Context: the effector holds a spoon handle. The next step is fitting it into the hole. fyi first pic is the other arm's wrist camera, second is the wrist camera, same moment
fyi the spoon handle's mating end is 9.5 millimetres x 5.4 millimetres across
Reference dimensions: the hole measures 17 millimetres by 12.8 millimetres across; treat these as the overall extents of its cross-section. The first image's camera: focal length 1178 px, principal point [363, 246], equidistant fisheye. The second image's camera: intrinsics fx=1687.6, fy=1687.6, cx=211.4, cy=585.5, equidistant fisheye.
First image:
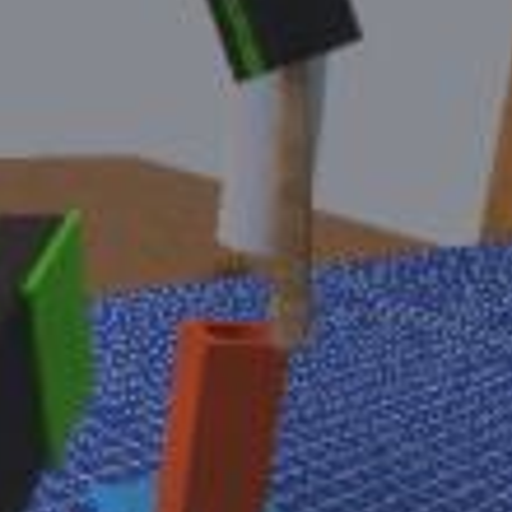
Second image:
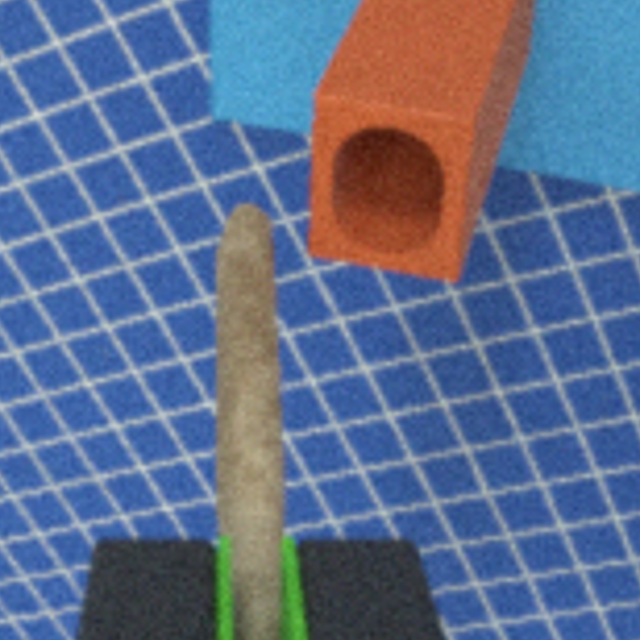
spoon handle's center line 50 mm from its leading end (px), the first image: [293, 136]
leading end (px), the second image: [243, 223]
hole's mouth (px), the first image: [235, 331]
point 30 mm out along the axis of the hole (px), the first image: [254, 210]
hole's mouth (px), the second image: [387, 191]

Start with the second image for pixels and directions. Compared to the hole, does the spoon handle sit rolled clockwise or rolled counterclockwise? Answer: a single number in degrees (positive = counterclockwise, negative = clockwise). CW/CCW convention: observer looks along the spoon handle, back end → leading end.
-14.4

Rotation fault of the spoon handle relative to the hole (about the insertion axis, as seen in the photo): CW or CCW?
CW
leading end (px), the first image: [289, 351]
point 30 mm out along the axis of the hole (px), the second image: [323, 348]
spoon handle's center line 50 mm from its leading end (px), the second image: [251, 512]

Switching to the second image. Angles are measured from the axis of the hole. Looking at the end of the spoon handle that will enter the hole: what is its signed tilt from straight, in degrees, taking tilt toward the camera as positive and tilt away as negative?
-6.7°
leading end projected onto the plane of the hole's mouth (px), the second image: [245, 219]
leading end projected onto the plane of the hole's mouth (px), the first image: [289, 354]
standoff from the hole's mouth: 0.7 mm

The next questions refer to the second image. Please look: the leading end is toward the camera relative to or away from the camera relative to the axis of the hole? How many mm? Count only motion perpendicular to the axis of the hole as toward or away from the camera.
away, 12.0 mm

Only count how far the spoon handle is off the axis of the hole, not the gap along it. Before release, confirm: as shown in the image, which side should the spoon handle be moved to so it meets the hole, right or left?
Right

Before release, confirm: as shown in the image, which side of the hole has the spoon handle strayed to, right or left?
Left

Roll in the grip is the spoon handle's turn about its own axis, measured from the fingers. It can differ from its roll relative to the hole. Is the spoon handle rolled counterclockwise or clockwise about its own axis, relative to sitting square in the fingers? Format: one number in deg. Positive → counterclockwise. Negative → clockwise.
-14.4

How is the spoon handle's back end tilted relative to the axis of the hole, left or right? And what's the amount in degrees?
right, 15.3°

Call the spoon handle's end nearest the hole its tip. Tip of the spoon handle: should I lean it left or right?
Right.

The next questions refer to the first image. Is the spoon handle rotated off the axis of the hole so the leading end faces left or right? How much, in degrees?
right, 8.2°

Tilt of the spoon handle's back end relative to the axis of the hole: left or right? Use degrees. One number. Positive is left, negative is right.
+8.2
